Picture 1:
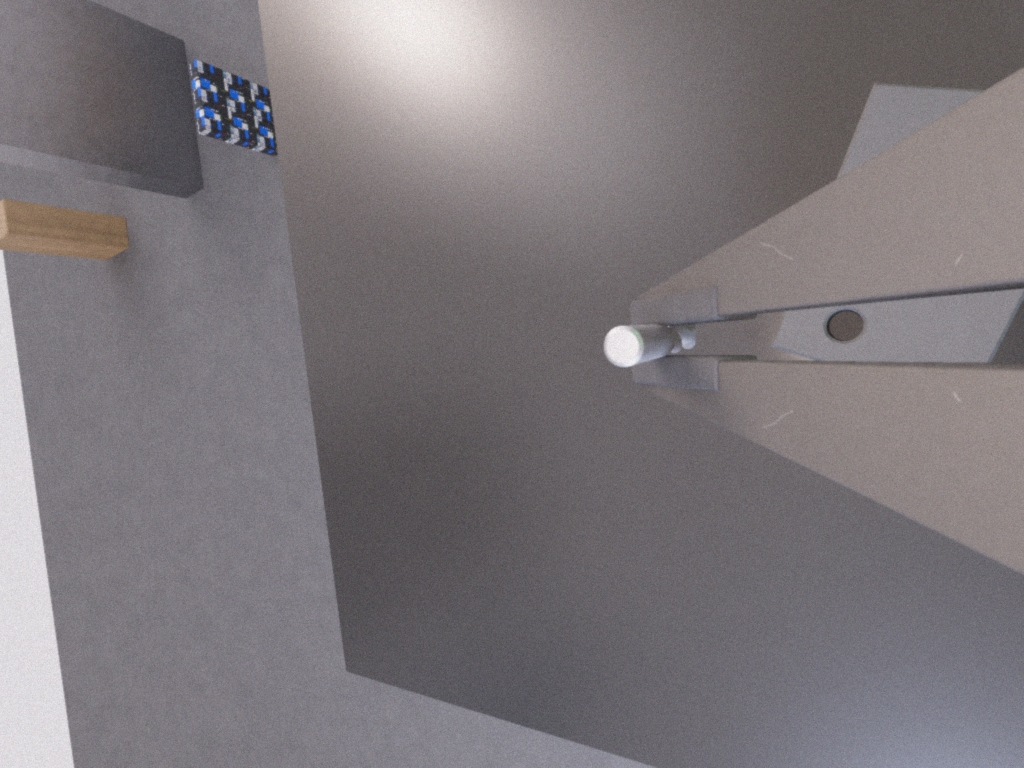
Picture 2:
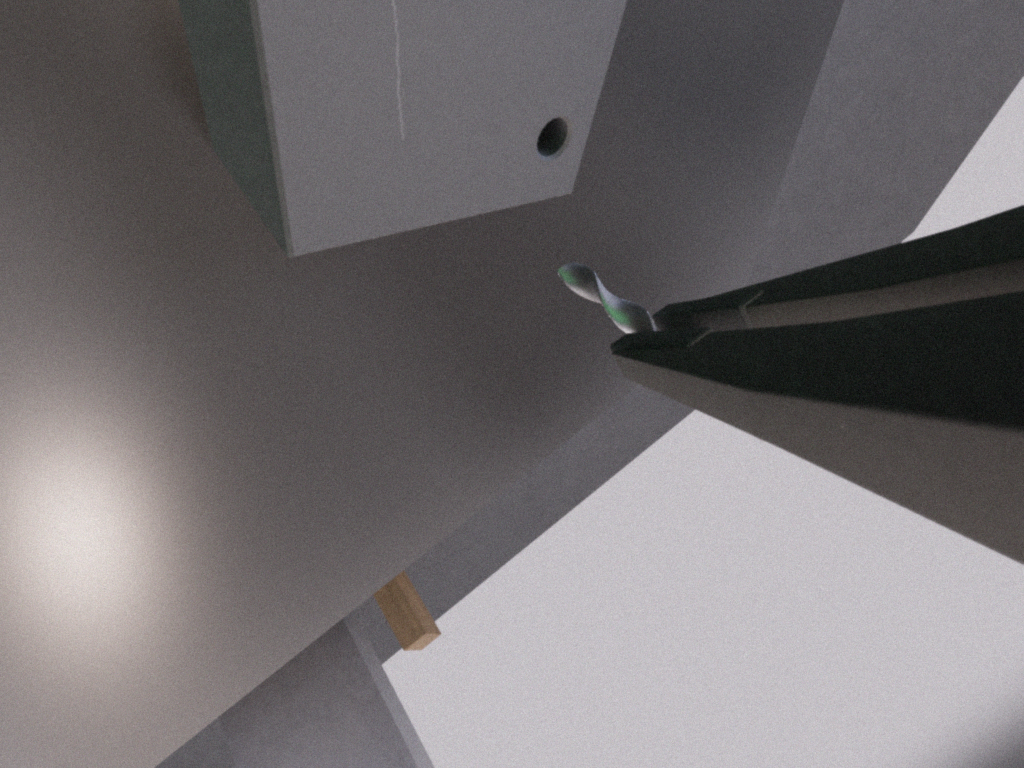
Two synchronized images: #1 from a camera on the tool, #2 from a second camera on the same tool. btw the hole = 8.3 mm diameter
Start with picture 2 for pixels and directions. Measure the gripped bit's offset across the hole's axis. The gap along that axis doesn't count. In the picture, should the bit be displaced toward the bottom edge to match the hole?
No
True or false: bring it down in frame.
False
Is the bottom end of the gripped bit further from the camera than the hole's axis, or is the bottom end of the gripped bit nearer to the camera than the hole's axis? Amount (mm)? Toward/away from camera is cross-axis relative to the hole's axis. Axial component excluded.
further, 33 mm
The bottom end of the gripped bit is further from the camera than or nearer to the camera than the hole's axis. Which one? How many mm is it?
further, 33 mm
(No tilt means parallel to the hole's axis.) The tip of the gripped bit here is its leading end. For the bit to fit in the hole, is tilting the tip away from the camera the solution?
No
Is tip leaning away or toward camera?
away
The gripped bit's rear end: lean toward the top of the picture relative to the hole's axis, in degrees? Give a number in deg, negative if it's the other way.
4
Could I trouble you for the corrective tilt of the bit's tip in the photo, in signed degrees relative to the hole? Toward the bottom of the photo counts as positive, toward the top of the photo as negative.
-4°
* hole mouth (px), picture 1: x=844, y=325
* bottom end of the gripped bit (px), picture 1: x=688, y=335
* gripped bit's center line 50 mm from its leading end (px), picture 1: x=645, y=342
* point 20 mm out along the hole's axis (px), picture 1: x=842, y=324
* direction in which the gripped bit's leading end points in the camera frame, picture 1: [0.48, -0.11, 0.87]
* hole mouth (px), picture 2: x=554, y=139
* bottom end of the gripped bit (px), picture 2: x=567, y=268
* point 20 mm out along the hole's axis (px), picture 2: x=618, y=186
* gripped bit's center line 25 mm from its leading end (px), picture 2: x=632, y=319
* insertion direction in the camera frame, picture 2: [-0.58, -0.67, 0.45]
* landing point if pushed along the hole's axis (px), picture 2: x=562, y=263
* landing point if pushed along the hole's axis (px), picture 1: x=690, y=335
